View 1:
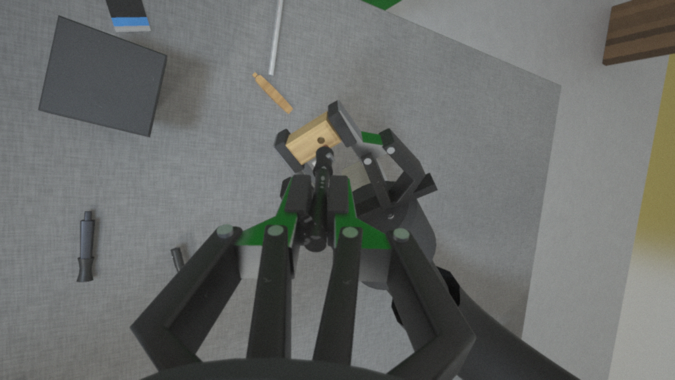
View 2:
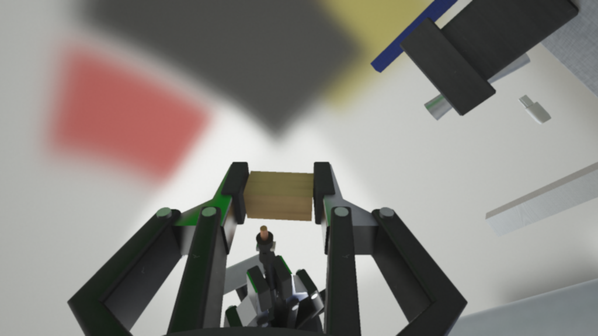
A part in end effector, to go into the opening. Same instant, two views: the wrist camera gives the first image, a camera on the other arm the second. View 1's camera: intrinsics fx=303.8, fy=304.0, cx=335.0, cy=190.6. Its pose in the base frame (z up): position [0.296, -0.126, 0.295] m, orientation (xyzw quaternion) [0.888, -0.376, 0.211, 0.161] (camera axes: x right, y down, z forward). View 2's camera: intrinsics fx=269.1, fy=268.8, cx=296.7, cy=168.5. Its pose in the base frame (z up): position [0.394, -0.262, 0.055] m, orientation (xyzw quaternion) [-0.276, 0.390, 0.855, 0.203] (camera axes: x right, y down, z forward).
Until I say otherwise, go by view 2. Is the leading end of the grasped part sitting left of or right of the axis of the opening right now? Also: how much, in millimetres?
left, 4 mm
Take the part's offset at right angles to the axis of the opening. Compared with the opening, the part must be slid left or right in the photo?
Right
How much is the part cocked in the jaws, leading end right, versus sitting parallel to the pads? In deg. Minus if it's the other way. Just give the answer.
0
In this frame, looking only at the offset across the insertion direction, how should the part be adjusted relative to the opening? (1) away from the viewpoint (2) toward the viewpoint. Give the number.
2
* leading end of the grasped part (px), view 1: (325, 147)
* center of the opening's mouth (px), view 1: (321, 140)
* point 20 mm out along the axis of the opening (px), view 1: (318, 157)
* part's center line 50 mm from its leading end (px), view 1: (319, 206)
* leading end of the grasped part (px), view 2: (263, 228)
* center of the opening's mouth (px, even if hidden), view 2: (269, 209)
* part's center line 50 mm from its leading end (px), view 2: (270, 281)
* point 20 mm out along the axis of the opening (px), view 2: (272, 236)
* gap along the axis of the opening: 14 mm
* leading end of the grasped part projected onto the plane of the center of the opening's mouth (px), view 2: (260, 208)
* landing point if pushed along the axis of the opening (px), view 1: (326, 136)
